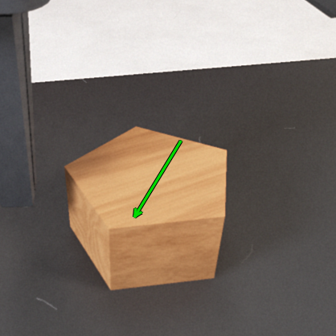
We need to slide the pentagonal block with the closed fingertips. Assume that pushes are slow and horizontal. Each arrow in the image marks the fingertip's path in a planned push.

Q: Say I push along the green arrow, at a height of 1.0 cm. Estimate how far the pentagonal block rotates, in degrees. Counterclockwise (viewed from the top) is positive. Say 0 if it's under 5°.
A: 30
